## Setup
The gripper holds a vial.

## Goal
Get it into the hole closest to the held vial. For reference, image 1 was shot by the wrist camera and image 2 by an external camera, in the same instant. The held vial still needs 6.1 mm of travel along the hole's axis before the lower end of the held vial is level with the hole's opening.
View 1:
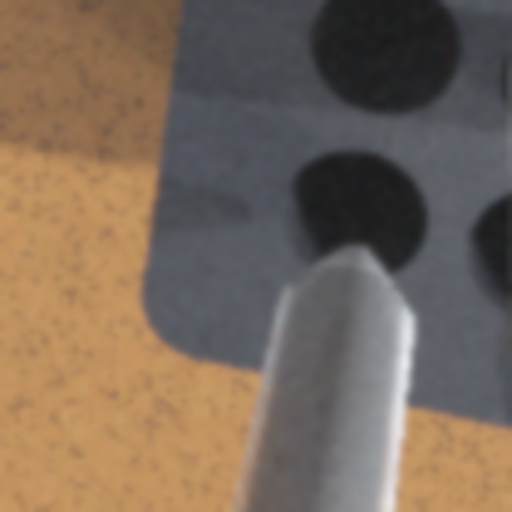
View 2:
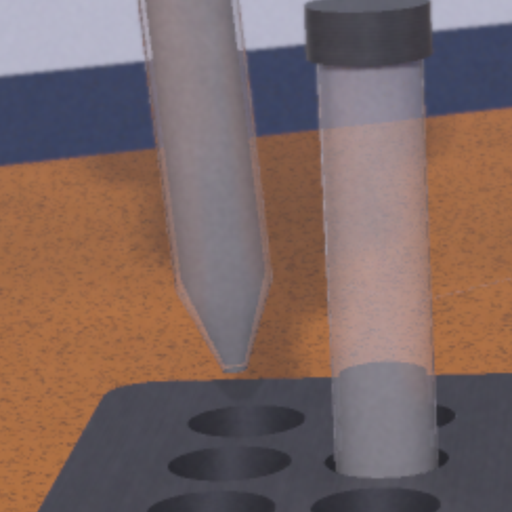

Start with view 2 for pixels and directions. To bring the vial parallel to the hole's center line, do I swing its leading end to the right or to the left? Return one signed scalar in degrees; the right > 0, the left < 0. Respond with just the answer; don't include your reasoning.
-4
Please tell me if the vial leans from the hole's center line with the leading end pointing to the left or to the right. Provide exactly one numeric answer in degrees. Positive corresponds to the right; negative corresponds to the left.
4
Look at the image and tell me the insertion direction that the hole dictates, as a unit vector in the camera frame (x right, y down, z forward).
[0.04, 0.98, 0.20]
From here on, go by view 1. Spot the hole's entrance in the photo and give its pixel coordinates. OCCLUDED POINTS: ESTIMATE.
(354, 216)
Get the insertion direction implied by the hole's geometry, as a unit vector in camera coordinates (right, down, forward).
[0.20, -0.27, 0.94]
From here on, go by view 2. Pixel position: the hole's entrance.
(246, 420)
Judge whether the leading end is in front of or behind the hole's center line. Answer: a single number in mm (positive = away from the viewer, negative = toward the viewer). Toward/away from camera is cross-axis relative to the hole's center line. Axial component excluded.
-0.5
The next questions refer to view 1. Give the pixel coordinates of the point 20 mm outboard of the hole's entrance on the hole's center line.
(335, 327)
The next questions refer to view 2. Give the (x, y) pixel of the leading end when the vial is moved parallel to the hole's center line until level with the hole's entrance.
(237, 422)
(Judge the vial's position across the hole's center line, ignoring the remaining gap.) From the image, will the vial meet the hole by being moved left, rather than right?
No
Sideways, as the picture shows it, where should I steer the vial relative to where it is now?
Further right
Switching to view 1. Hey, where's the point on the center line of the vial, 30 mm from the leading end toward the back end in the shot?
(317, 479)
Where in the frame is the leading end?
(355, 258)
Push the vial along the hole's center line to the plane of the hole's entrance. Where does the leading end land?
(360, 227)
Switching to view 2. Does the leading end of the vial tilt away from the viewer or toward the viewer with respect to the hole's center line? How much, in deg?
Toward, 1°
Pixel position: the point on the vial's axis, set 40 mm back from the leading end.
(190, 17)
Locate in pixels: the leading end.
(234, 369)
